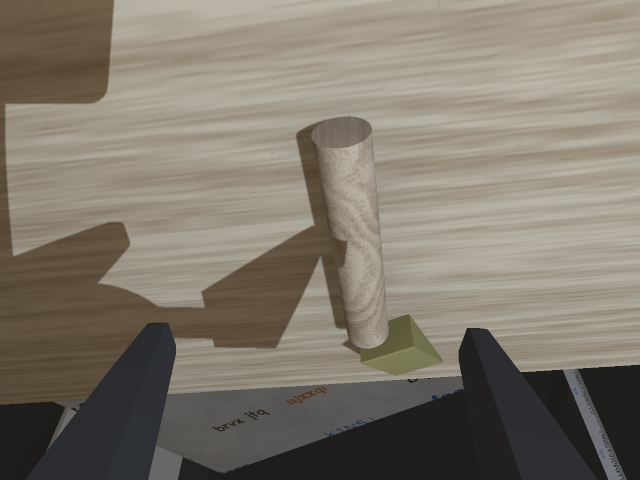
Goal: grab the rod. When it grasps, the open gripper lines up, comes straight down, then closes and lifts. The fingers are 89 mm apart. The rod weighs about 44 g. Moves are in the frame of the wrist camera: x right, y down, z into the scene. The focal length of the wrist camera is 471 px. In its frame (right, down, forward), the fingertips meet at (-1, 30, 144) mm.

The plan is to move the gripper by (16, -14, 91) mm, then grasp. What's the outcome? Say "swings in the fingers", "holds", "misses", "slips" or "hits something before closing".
misses

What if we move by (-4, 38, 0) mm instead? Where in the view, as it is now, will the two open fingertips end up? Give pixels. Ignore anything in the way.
(159, 459) and (449, 464)

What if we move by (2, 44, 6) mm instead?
(183, 467) and (462, 472)

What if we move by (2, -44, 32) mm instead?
(204, 200) and (441, 204)

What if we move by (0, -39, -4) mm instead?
(166, 205) and (465, 211)
